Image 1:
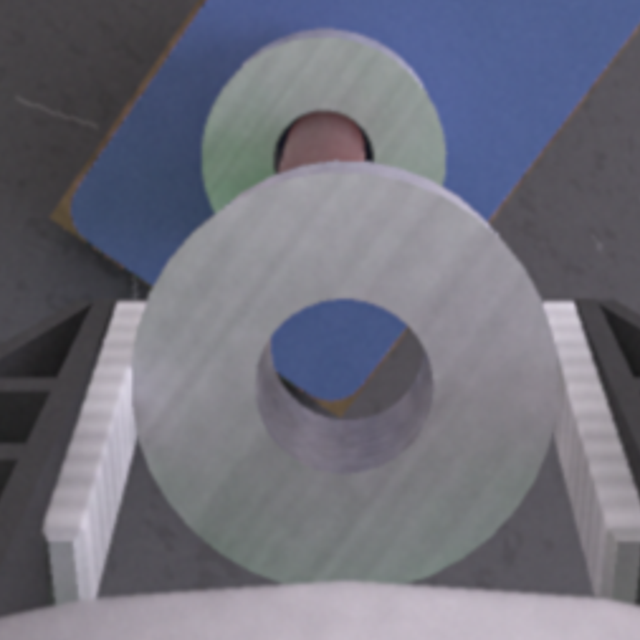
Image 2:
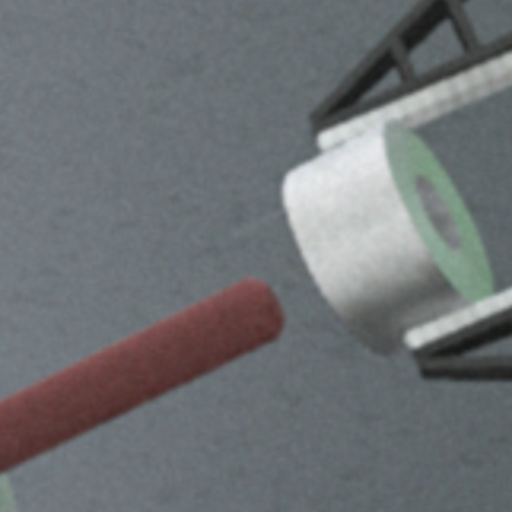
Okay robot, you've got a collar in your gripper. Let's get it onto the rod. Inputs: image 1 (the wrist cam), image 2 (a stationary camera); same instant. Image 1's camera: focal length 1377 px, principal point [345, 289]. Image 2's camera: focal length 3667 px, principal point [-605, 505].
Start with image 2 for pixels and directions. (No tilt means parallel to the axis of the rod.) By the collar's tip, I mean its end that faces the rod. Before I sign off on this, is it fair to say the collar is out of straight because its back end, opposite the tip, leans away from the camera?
No
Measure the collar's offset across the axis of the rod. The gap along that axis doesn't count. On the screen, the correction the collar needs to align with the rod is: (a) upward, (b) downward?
(b) downward
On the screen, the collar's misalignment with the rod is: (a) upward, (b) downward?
(a) upward
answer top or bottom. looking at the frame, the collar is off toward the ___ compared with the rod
top
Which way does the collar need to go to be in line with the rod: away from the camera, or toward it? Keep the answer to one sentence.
It needs to go toward the camera.
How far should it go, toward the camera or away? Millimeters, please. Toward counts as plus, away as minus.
+5.7 mm
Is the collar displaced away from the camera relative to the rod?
Yes
